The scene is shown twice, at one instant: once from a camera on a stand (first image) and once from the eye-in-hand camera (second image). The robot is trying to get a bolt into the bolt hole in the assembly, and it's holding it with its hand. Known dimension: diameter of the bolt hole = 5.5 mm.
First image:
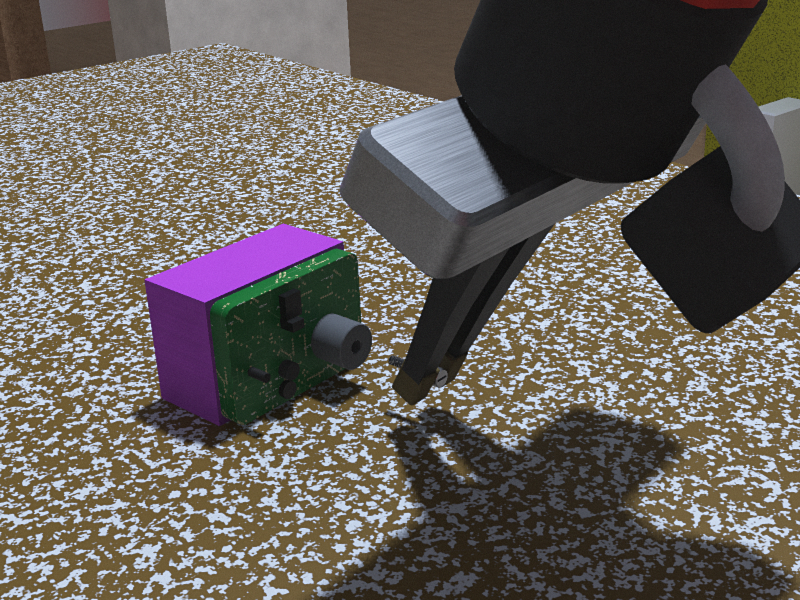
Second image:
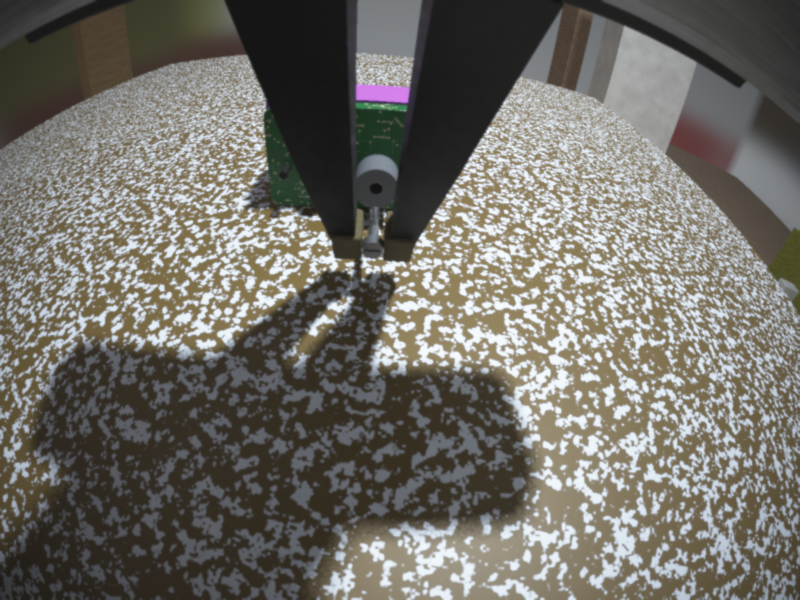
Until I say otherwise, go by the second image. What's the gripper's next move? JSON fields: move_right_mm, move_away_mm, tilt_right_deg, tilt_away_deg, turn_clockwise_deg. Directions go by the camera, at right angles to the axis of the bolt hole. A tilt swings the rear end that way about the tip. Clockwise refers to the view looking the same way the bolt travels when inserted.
{"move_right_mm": 0.0, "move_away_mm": 0.1, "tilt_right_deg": 0, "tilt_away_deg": 0, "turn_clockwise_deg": 0}
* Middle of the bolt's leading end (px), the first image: [391, 359]
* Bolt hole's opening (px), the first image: [356, 347]
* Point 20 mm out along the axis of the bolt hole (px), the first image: [394, 360]
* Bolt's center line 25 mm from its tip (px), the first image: [441, 378]
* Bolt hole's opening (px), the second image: [376, 189]
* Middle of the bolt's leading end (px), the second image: [374, 211]
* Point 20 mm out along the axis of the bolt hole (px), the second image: [374, 213]
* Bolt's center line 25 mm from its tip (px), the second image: [372, 249]
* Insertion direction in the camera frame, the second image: [-0.01, -0.72, 0.70]
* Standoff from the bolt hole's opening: 18.6 mm
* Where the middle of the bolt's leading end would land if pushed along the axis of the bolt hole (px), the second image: [376, 189]
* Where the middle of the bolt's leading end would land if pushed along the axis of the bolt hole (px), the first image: [356, 346]
